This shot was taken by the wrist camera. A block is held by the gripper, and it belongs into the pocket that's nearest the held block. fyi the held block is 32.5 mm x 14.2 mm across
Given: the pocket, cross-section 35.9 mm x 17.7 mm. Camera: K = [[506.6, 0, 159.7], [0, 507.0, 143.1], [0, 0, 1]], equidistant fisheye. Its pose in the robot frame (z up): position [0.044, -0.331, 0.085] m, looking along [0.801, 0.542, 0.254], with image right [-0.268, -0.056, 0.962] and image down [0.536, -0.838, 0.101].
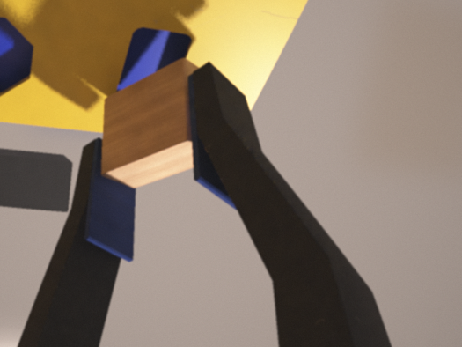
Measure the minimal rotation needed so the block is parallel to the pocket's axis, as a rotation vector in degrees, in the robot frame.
[0, 0, -15]
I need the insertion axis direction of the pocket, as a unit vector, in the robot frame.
[0.15, 0.99, 0.00]
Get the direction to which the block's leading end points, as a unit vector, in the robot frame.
[-0.12, 0.99, 0.01]
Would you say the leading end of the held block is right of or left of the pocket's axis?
right
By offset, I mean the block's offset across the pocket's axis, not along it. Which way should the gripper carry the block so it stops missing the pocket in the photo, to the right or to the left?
It should carry it to the left.
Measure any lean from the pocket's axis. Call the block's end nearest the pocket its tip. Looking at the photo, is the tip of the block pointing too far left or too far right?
It's pointing too far right.
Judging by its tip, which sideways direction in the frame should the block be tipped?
Left
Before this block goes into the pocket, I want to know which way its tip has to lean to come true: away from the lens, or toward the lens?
Away from the lens
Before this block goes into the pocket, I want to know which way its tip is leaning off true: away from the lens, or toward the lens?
Toward the lens
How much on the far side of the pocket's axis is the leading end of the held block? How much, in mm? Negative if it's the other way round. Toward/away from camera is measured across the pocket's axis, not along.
+1
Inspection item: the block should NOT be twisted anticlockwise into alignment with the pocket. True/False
False
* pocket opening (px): (149, 77)
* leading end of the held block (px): (156, 88)
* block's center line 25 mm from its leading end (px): (158, 165)
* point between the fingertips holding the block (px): (160, 122)
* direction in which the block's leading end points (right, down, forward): [-0.02, -0.90, 0.44]
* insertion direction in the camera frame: [-0.10, -0.75, 0.66]
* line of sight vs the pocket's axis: 41 degrees
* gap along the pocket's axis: 5 mm
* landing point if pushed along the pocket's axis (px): (155, 78)
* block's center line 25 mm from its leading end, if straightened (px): (165, 152)
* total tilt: 15 degrees
